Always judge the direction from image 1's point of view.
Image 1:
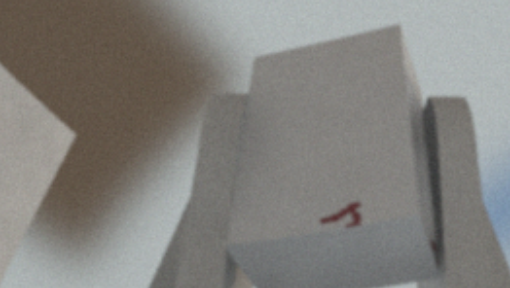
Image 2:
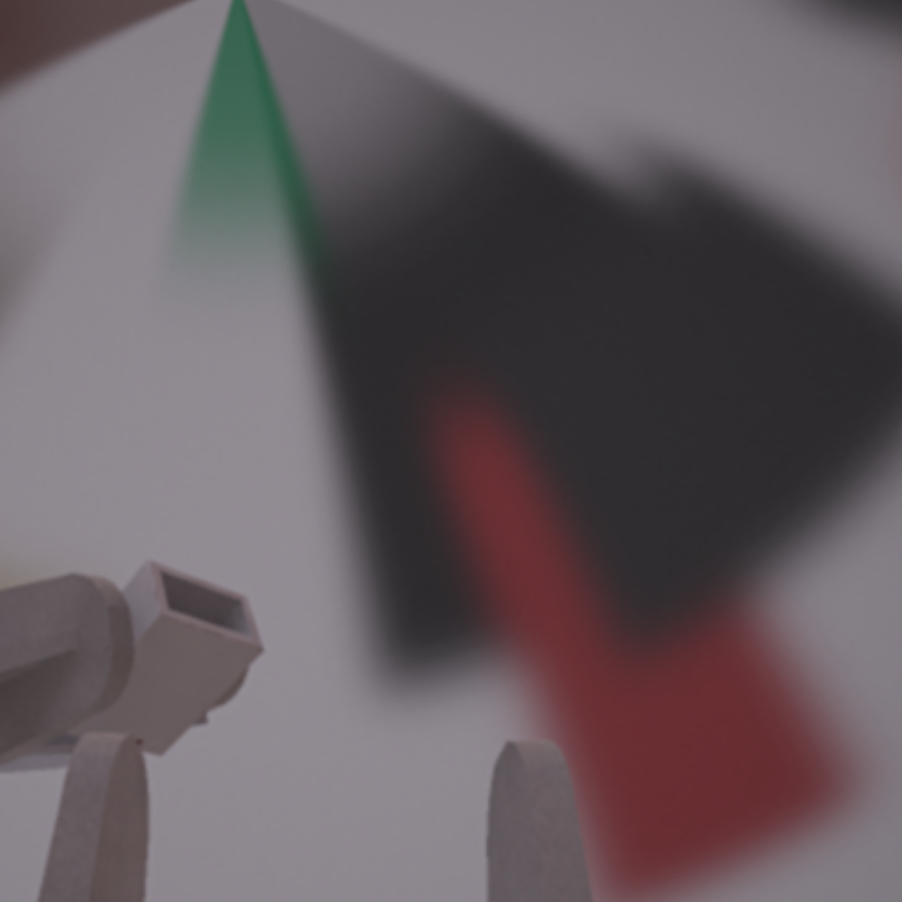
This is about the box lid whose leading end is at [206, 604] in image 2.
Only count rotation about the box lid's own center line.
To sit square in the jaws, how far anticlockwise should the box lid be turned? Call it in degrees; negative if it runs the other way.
-18
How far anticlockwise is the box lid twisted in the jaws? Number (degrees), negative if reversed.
18
